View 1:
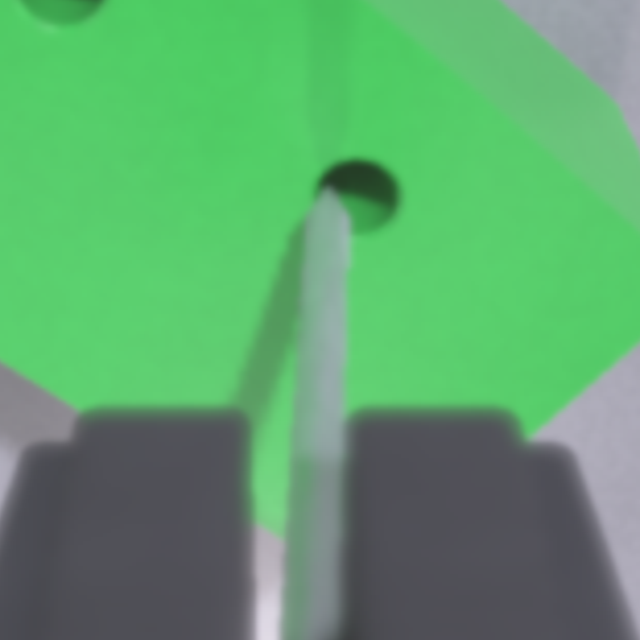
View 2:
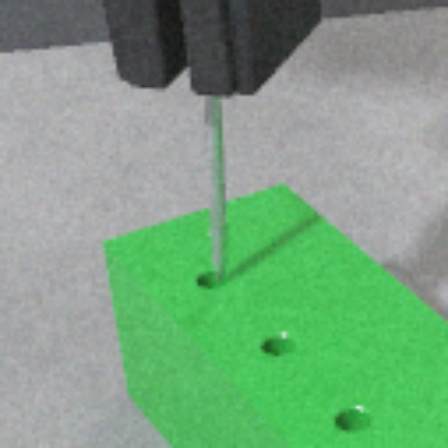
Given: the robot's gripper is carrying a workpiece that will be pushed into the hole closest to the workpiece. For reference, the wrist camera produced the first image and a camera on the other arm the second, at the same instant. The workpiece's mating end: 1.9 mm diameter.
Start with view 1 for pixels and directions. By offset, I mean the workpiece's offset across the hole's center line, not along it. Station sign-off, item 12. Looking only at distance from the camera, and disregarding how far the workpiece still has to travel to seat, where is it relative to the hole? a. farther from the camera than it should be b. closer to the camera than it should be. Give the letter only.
b

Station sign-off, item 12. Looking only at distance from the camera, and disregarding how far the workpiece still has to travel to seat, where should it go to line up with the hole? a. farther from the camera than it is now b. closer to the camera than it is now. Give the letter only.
a

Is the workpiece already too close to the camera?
Yes

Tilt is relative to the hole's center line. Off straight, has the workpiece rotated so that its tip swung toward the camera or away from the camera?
Toward the camera

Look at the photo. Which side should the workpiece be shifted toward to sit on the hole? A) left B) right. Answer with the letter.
B

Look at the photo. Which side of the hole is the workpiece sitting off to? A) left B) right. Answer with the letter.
A

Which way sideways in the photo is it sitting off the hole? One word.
left

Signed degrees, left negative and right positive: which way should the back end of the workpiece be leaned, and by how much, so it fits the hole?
+2°

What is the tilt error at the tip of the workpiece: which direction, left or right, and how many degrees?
Right, 2°

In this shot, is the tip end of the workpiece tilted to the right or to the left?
It's tilted to the right.
